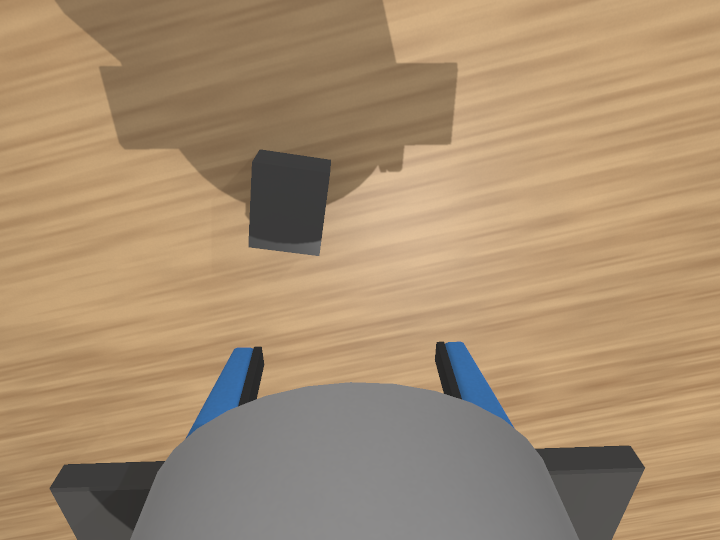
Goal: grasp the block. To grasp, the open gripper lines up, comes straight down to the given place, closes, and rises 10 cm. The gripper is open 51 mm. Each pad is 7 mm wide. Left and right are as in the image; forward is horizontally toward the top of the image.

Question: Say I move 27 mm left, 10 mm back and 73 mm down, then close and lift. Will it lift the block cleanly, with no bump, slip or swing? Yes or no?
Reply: No

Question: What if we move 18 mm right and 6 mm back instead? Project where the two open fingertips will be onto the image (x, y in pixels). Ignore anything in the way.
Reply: (324, 370) and (491, 365)
